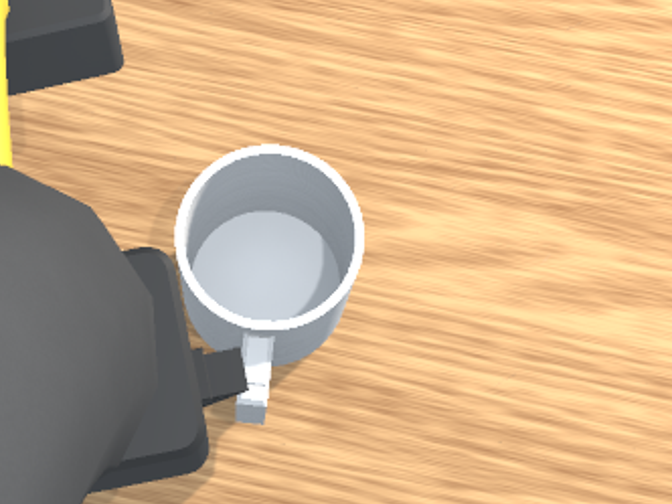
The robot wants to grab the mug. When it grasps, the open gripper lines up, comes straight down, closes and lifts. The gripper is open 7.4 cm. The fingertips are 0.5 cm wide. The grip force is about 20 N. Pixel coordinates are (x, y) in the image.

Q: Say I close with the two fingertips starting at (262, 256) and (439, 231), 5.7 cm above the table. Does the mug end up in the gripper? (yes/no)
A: yes
